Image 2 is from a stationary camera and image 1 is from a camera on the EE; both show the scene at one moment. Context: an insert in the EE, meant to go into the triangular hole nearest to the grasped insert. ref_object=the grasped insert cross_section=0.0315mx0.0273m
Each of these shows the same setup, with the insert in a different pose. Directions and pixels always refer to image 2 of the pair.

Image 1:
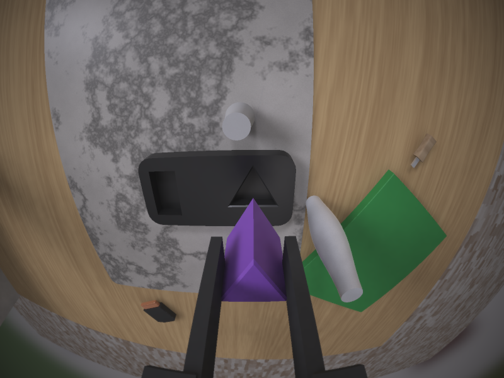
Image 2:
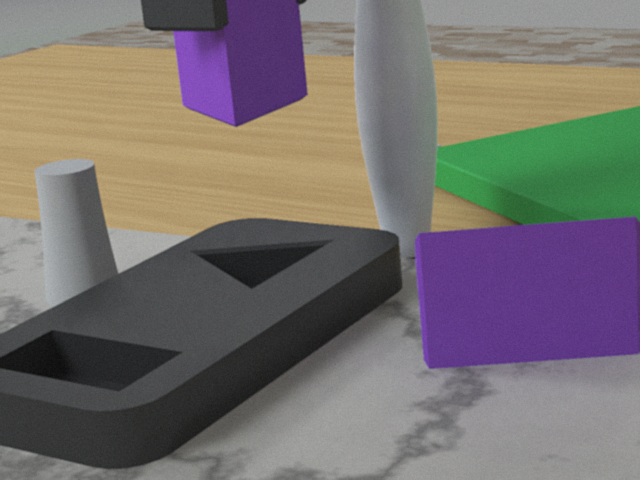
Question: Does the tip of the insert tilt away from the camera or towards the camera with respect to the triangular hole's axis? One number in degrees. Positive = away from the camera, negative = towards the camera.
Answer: 0
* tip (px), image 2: [242, 112]
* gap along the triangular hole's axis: 37.9 mm

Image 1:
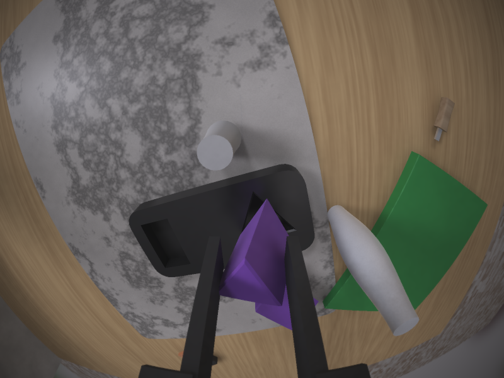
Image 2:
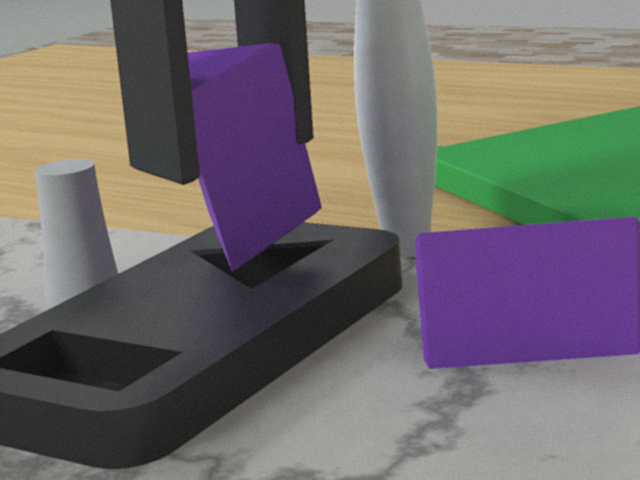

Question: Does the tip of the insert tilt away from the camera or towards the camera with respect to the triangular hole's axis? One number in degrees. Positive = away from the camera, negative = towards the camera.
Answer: +12
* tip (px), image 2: [255, 233]
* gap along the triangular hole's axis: 5.7 mm

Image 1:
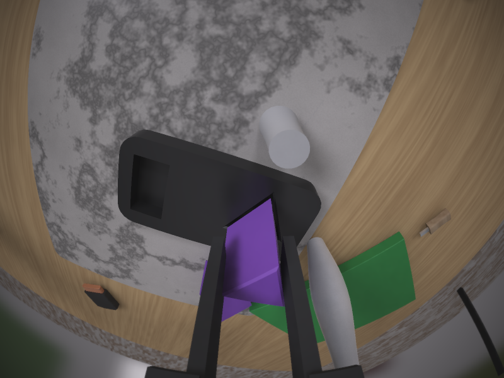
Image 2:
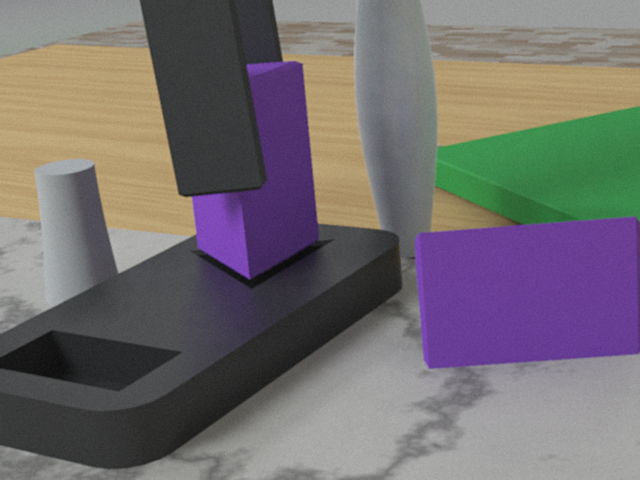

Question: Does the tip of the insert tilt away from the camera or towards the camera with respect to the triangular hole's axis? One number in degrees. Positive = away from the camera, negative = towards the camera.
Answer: 0
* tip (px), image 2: [256, 258]
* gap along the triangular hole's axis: 0.4 mm

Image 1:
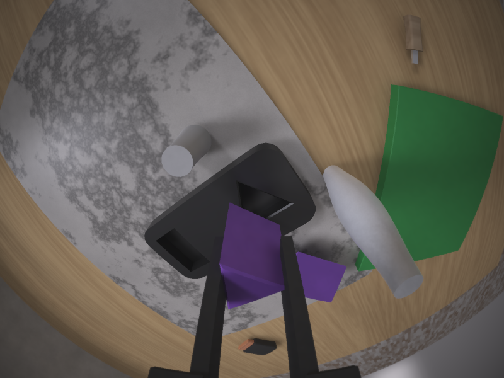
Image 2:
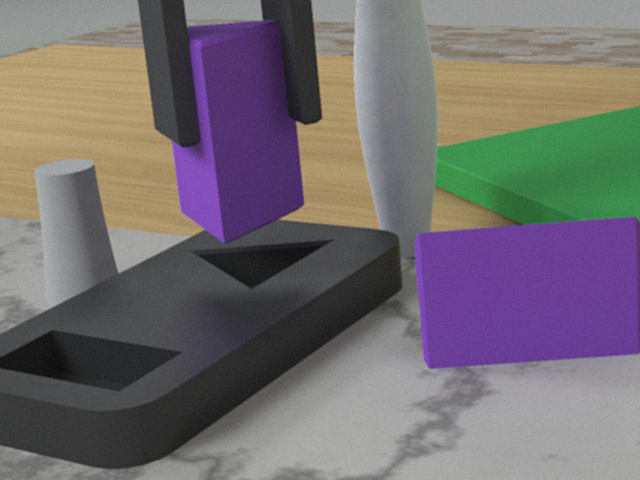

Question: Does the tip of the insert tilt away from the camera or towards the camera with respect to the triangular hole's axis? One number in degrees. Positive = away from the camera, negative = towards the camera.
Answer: 0
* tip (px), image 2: [237, 223]
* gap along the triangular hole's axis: 11.9 mm
